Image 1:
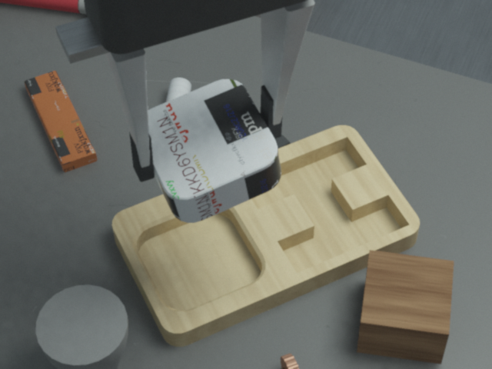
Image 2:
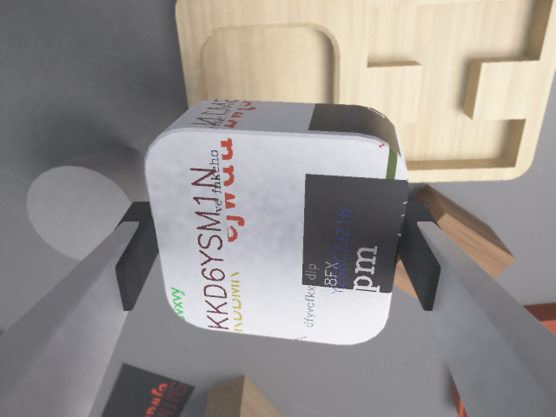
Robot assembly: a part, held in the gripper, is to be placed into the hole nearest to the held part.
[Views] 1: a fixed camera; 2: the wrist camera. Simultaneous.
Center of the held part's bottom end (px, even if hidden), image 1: [212, 162]
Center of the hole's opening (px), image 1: [198, 253]
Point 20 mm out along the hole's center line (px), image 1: [196, 233]
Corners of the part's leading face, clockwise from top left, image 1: [140, 143], [241, 100], [287, 182], [181, 229]
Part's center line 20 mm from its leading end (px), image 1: [206, 140]
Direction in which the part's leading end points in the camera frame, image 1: [0.12, 0.53, 0.84]
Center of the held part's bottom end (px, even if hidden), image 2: [285, 203]
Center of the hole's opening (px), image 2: [268, 100]
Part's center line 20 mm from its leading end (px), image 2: [273, 242]
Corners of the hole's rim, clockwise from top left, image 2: [194, 32], [336, 26], [334, 160], [211, 163]
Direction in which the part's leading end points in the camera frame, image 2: [0.16, -0.49, 0.86]
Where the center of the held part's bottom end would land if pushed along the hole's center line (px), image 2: [288, 117]
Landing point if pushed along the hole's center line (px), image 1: [218, 258]
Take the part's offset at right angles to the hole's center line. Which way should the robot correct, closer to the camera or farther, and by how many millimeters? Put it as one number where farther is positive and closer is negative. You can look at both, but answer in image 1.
+4.4 mm
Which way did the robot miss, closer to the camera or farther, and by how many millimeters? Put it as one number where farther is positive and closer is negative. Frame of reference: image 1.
-4.4 mm
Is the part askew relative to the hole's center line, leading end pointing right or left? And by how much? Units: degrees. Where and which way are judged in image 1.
Right, 6 degrees
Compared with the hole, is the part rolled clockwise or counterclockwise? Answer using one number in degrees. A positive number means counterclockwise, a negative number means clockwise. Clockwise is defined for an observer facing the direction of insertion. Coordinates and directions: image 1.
-3
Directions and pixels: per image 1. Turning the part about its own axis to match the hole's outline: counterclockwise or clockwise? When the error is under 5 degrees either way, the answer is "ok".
ok
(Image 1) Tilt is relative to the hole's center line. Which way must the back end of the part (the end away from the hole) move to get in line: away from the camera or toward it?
Away from the camera
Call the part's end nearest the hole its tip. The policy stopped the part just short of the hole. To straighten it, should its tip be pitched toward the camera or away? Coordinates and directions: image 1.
Its tip should be pitched toward the camera.
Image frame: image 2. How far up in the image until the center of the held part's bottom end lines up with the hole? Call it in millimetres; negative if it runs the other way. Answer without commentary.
7.7
